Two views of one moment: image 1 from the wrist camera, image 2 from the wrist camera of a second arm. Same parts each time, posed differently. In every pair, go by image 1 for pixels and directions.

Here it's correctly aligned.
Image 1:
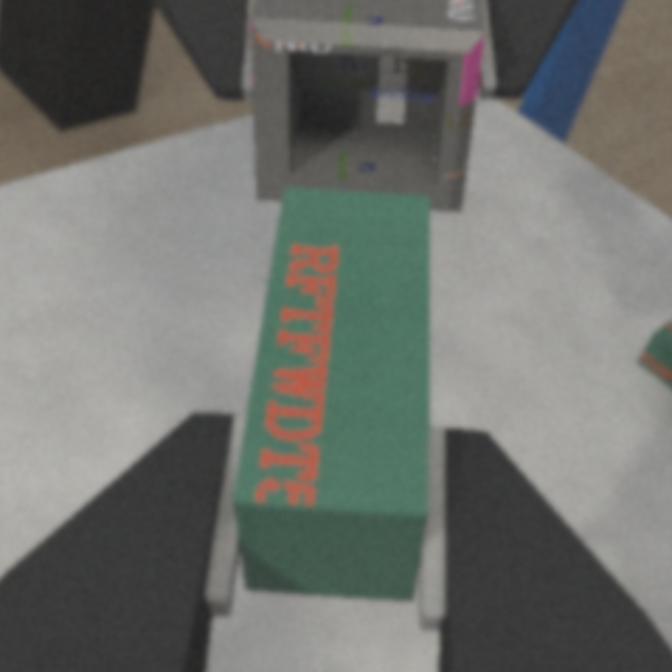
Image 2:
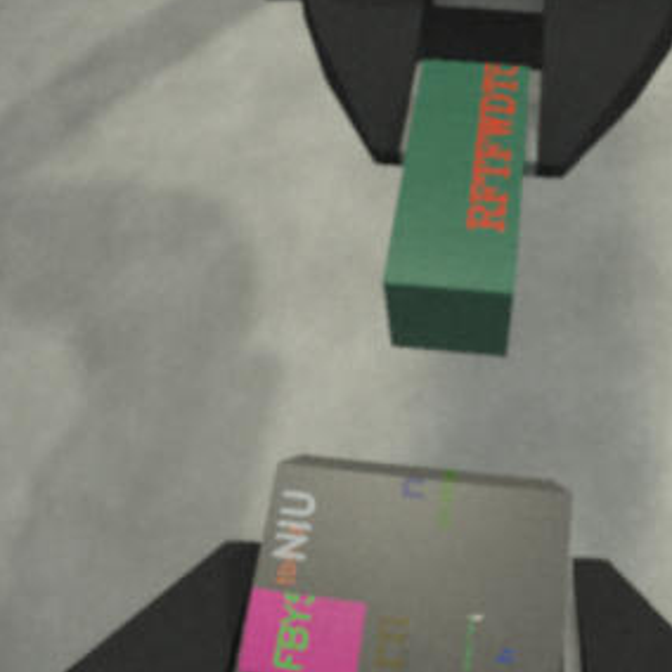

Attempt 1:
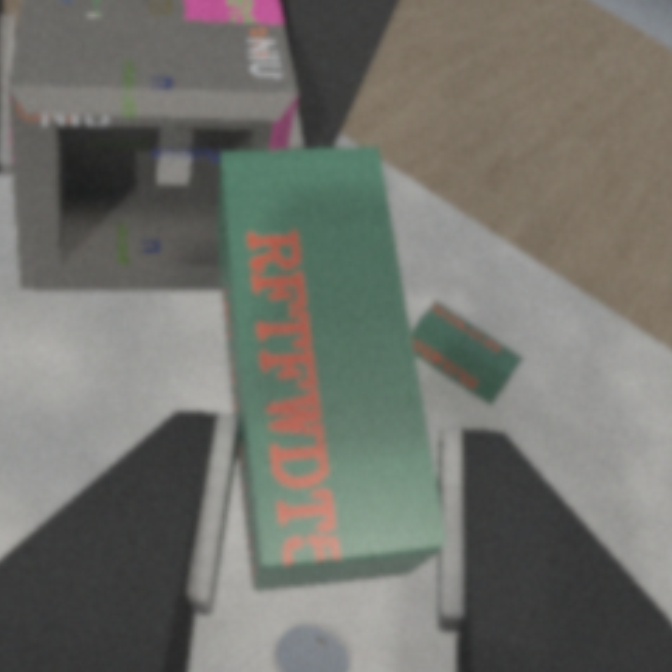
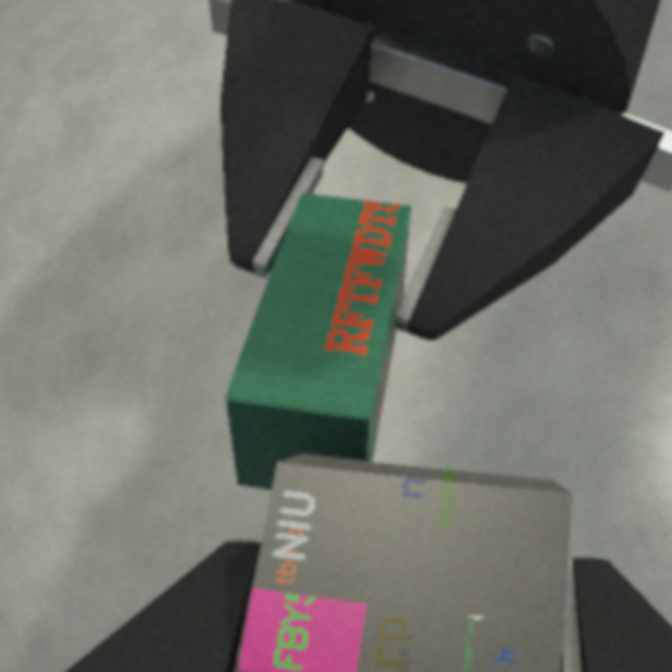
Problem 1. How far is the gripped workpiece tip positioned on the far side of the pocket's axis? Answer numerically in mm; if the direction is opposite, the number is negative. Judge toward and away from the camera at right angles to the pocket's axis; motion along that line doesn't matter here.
-2.3

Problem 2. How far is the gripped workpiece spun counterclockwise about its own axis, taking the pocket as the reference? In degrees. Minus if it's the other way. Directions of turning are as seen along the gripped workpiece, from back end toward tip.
5

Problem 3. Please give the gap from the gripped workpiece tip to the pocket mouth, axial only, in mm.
3.0 mm
